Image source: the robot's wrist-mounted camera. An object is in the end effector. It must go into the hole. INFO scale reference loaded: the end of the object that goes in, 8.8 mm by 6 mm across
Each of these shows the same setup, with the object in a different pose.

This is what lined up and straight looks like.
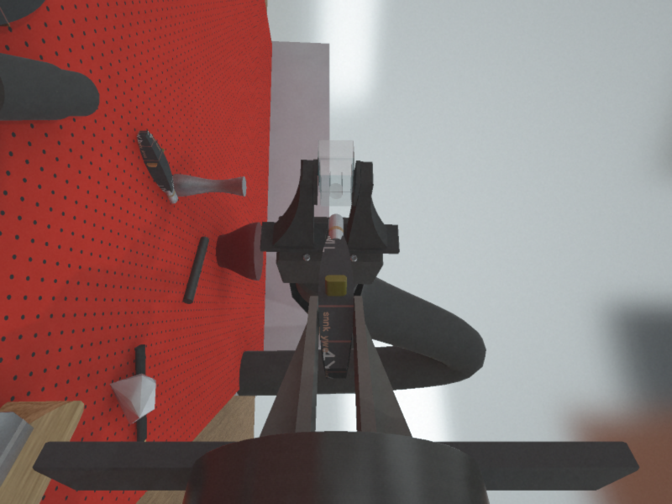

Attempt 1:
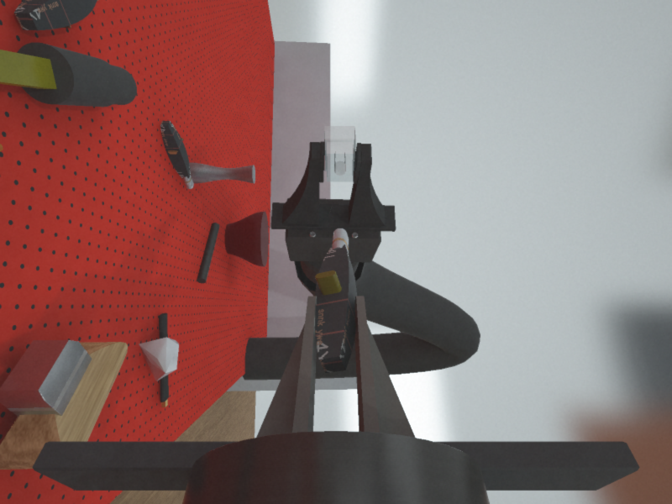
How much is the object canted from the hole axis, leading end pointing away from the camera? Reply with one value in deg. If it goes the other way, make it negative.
10
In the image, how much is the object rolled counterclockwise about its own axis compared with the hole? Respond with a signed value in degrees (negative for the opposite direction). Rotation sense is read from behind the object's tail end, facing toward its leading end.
16
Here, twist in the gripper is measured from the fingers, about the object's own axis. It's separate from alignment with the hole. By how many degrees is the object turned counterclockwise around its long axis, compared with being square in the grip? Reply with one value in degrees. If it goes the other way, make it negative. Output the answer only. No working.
16
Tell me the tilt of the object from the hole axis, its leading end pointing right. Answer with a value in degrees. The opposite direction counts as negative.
2
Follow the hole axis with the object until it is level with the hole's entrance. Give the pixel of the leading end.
[340, 168]
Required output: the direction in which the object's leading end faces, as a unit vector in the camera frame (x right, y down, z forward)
[0.05, -0.56, 0.83]

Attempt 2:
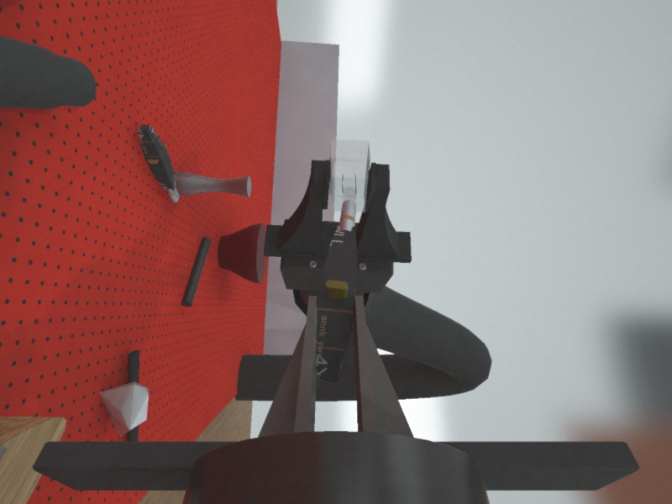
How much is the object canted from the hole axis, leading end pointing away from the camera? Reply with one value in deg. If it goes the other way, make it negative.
-11
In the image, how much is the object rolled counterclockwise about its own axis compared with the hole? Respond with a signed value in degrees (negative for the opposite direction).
1
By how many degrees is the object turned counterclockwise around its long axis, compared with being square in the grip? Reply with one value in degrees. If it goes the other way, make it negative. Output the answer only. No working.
1
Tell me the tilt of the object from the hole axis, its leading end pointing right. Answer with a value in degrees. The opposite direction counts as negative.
6
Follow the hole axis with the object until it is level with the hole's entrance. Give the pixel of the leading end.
[349, 192]
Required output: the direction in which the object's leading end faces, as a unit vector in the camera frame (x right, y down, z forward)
[0.12, -0.82, 0.56]

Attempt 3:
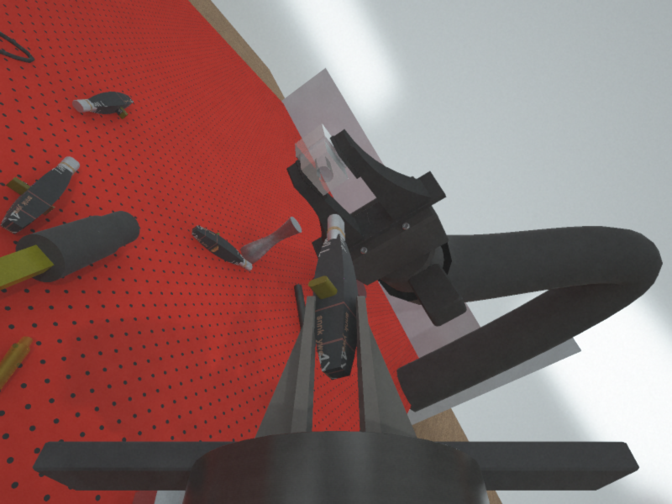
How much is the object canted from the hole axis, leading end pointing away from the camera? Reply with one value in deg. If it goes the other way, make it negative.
-4
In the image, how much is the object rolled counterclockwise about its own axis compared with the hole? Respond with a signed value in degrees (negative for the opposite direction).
-8
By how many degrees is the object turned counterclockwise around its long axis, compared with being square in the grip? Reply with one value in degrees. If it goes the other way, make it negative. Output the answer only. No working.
27
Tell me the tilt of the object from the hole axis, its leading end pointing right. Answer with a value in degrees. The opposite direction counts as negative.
7
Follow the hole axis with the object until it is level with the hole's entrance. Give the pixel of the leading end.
[329, 188]
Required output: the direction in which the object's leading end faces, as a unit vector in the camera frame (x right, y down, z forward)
[0.00, -0.70, 0.72]

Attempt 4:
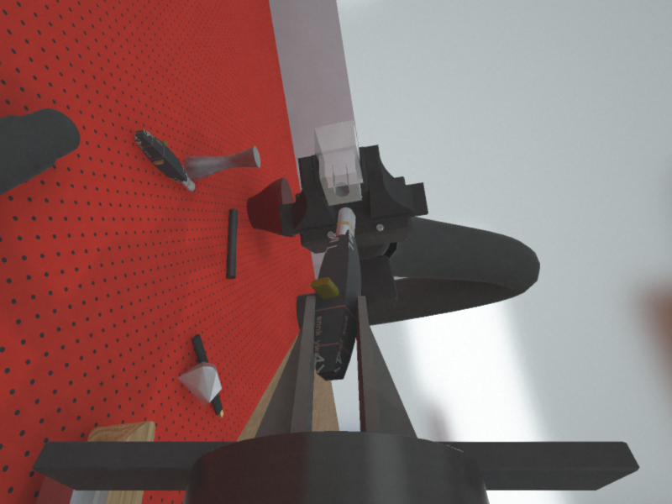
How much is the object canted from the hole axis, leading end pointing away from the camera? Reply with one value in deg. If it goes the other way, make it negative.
9
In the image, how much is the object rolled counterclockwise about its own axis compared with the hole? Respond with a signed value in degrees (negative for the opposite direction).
15
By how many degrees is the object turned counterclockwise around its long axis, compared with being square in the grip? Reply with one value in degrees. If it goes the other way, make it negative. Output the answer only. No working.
26
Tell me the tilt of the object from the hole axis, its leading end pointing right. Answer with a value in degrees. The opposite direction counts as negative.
8
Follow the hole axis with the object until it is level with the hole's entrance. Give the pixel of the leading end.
[345, 196]
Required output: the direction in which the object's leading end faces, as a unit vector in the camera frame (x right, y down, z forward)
[0.09, -0.76, 0.65]

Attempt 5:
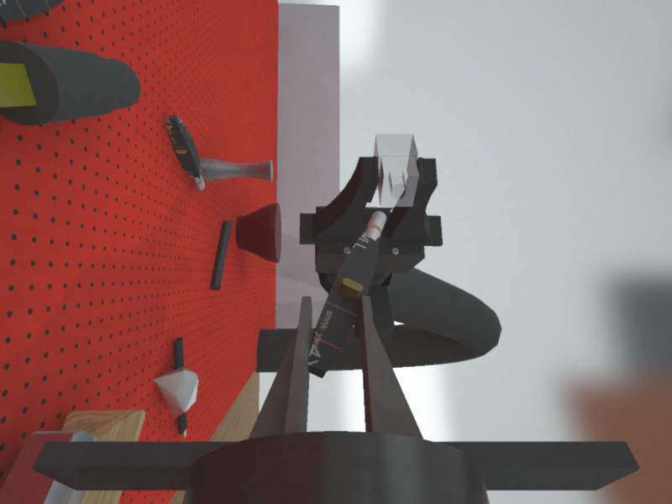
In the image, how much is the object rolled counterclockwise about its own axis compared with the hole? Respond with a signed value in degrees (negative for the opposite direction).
-13
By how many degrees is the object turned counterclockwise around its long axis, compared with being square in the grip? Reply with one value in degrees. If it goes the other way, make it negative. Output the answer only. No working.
-13
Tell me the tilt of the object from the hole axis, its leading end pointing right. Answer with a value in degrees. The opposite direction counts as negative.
20
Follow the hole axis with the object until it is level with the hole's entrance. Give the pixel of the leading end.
[375, 192]
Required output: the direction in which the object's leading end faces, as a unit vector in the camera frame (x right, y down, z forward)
[0.35, -0.72, 0.61]

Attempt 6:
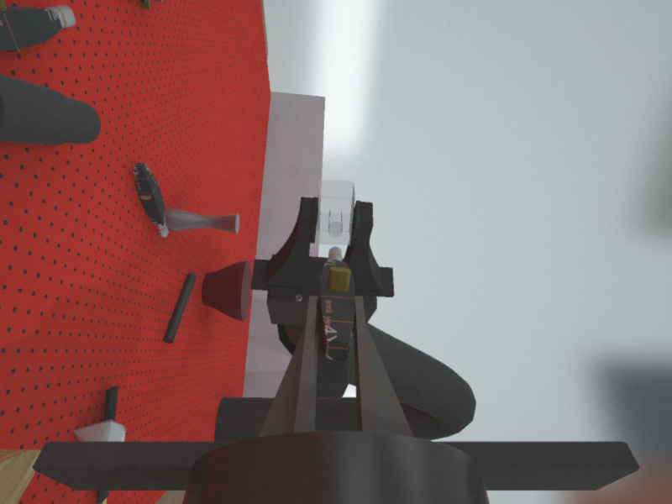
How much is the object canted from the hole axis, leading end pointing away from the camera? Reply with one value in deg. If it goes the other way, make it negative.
15
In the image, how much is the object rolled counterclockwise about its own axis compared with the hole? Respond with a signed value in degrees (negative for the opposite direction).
-3
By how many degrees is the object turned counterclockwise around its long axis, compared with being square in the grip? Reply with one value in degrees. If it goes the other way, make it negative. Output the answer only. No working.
-6
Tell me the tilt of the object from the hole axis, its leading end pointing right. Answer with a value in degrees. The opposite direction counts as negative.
0
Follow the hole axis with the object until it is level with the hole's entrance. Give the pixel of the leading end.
[334, 241]
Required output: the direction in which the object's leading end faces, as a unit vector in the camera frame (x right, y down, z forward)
[-0.01, -0.37, 0.93]

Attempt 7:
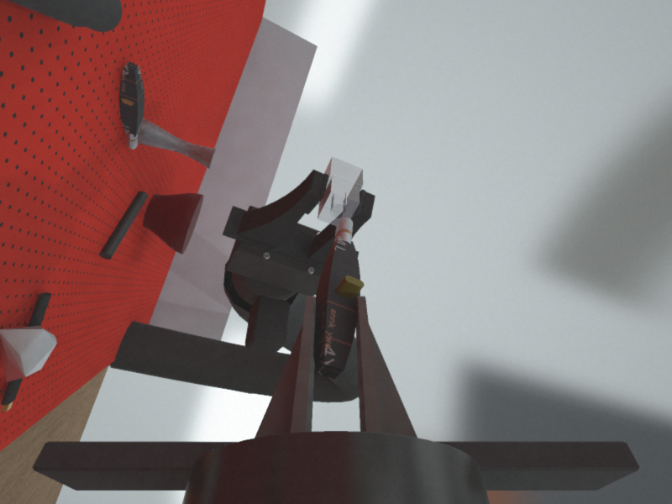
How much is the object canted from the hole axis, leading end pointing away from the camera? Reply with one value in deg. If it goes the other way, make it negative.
1
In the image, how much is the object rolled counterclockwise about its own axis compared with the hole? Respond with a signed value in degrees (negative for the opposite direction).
-3
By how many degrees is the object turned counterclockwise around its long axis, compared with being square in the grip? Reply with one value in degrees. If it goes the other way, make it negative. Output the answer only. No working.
-26
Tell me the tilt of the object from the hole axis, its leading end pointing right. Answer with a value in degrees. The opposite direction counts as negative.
3
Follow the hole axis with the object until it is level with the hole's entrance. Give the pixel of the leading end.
[345, 197]
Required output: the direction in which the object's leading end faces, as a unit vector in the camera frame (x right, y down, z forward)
[0.08, -0.67, 0.74]
